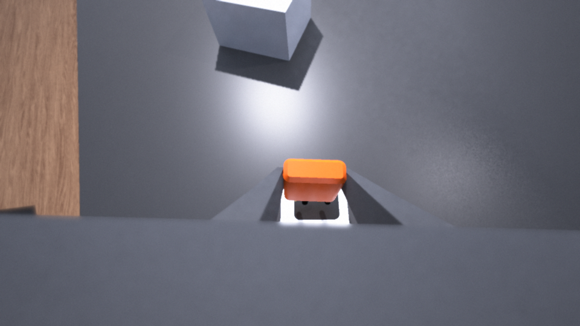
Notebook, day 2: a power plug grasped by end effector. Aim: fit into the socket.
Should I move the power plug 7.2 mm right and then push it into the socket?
No. Swing the power plug's top 4.2° left, pivoting on its bottom. Then make that move, and slide it straight in.
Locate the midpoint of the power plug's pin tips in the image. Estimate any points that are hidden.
(307, 199)
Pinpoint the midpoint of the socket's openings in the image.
(316, 201)
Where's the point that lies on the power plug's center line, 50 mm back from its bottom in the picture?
(313, 176)
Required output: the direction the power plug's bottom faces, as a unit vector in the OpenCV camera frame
[-0.01, 0.44, 0.90]
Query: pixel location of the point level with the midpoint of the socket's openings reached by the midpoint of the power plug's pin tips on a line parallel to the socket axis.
(307, 202)
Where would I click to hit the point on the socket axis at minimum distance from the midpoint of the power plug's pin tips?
(316, 199)
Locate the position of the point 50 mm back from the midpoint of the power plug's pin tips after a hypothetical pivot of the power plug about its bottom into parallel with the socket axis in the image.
(307, 177)
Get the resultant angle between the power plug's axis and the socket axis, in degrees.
4.3°
